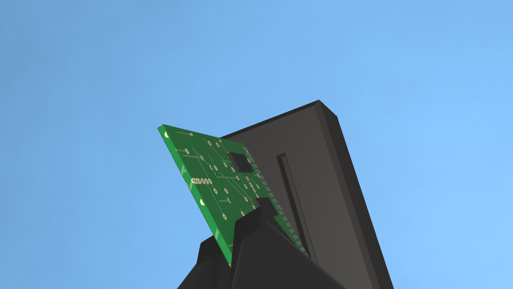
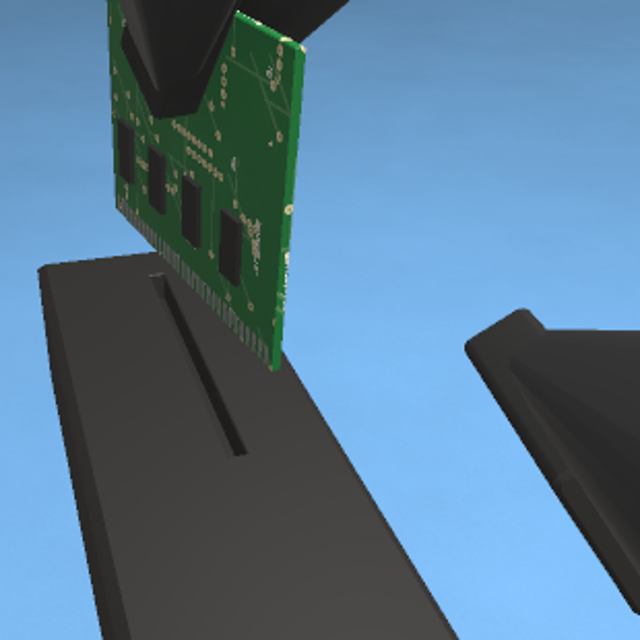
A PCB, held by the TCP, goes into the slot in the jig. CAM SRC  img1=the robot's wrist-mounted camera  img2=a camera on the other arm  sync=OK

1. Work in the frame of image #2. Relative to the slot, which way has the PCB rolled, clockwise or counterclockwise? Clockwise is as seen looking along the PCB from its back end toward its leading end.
Counterclockwise
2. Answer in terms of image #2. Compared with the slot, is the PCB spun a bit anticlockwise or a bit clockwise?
anticlockwise
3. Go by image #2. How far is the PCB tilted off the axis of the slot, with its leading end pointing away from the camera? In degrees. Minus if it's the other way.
+3
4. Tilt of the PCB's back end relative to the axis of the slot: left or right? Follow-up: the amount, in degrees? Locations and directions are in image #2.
Right, 2°
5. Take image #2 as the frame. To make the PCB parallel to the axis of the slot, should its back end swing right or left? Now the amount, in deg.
Left, 2°
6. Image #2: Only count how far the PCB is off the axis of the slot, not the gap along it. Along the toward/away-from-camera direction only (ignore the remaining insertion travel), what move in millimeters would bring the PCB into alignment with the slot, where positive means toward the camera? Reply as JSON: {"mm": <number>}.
{"mm": 4.9}
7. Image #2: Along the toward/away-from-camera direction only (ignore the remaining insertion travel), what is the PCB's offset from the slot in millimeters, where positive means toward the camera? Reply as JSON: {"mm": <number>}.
{"mm": -4.9}
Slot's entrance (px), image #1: (308,251)
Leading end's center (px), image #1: (295,237)
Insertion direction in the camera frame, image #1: [0.35, 0.14, 0.92]
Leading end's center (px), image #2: (186,278)
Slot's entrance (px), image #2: (191,350)
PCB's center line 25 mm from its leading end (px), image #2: (187,149)
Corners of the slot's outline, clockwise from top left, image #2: (149,275), (163,273), (247,453), (228,456)
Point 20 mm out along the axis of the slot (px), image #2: (188,252)
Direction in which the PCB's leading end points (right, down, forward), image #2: [-0.03, 0.81, 0.59]
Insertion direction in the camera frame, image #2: [0.00, 0.84, 0.54]
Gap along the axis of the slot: 12.5 mm
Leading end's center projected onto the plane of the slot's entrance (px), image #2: (188,337)
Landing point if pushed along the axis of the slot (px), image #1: (306,235)
